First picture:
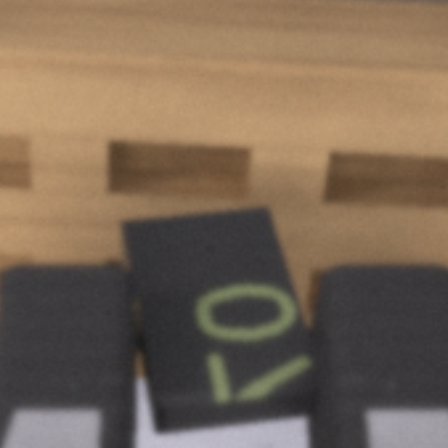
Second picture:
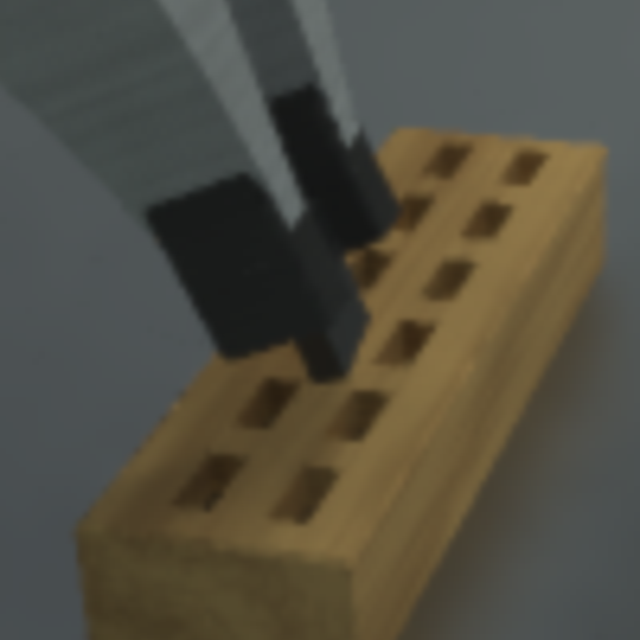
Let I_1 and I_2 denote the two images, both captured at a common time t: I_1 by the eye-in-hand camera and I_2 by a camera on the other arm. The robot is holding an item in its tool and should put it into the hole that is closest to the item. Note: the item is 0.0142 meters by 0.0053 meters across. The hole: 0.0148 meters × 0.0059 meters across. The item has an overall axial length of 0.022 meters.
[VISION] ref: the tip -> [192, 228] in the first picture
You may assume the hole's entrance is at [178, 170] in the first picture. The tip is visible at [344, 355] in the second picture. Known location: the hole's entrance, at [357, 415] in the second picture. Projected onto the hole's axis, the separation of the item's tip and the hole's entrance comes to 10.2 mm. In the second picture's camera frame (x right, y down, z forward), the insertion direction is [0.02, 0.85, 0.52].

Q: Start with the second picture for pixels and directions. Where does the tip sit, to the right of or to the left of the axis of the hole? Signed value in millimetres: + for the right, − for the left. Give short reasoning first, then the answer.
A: Tip at [344, 355], hole at [357, 415]
Gap along the axis ≈ 10.2 mm
Pushed straight in, it lands at [347, 418]
Its miss has a component of 10.6 px to the left
Scale that way ≈ 7.01 px/mm
Offset = 10.6 / 7.01 = 1.5 mm
Answer: -1.5
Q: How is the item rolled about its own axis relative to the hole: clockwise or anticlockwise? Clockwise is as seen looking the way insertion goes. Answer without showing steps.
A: Anticlockwise
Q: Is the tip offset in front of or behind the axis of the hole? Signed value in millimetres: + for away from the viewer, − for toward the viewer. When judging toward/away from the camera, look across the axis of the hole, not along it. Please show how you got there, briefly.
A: The second picture: tip at [344, 355], hole at [357, 415]
The first picture: tip at [192, 228], hole at [178, 170]
Let g be the gap along the axis, d the offset away from the second picture's camera, and s the offset to the right in the second picture
s ≈ -1.5 mm
In the second picture it looks 8.5 mm out along the axis: 0.87 g + 0.49 d = 8.5
In the first picture it looks 1.3 mm across the axis (right is positive): -0.96 d - 0.28 s = 1.3
Solving: g = 10.3 mm, d = -0.9 mm
Answer: -0.9
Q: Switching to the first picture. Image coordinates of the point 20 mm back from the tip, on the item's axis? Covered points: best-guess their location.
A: [233, 391]
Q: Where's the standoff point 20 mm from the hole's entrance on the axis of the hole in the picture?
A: [179, 269]
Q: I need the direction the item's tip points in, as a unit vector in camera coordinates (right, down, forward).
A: [-0.16, -0.78, 0.60]
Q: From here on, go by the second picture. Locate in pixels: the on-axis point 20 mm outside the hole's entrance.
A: [351, 288]
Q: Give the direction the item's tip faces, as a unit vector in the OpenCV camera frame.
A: [0.32, 0.75, 0.57]
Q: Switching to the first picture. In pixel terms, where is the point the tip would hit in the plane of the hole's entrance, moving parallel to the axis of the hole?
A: [191, 181]
